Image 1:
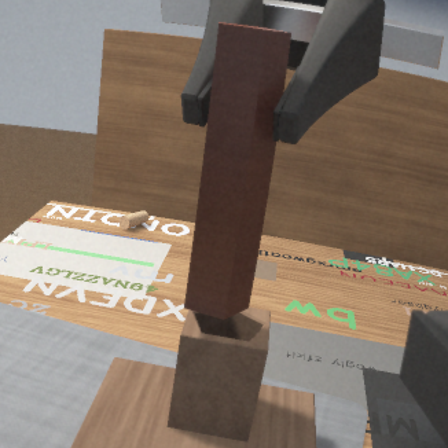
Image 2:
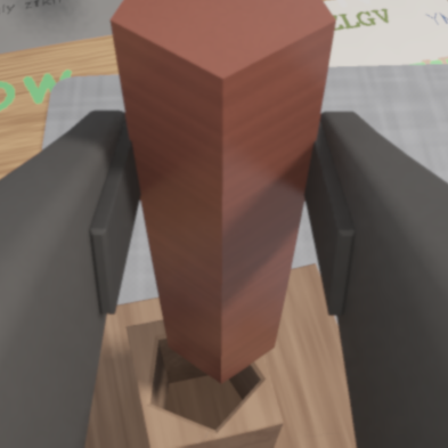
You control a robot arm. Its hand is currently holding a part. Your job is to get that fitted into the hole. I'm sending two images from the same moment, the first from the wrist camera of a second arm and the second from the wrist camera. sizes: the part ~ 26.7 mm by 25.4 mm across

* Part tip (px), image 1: (213, 303)
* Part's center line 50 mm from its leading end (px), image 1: (231, 180)
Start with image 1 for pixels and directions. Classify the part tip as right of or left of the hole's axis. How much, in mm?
Left, 7.0 mm
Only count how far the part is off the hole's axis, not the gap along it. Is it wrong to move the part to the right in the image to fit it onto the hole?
No
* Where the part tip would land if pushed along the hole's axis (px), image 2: (221, 346)
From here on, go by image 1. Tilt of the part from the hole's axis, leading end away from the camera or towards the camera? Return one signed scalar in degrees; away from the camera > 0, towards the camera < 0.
0
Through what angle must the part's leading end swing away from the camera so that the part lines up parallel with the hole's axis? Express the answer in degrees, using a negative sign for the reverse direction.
0
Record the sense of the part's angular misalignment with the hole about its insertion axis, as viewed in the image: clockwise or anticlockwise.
clockwise
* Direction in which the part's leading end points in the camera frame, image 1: [-0.08, 0.89, 0.46]
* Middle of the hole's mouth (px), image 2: (201, 374)
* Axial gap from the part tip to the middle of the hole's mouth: 10.4 mm
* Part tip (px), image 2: (221, 331)
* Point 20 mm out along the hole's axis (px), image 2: (199, 348)
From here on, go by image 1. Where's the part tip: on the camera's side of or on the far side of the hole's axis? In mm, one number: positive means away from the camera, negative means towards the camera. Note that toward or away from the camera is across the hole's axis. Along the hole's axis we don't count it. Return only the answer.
-6.6
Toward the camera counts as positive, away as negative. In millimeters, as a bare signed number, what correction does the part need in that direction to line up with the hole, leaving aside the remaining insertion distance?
-6.6
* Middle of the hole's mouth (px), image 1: (228, 322)
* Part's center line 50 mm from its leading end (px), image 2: (222, 234)
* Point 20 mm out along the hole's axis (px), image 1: (235, 277)
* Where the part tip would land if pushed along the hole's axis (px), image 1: (210, 326)
